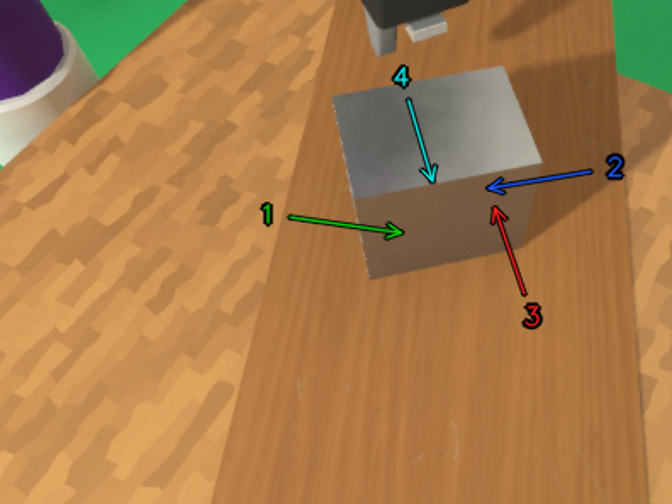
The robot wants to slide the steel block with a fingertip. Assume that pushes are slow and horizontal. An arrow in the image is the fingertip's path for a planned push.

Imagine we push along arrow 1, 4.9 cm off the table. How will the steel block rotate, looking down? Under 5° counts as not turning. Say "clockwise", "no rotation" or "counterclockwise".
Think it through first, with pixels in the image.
The push goes from (289, 217) to (400, 232).
In the image, it goes mostly right.
The center of mass is at (433, 177). Projected to the push's height, it's at (433, 167).
The push's line passes below the center of mass.
Pushing right, below the center of mass, turns it counterclockwise.
Answer: counterclockwise
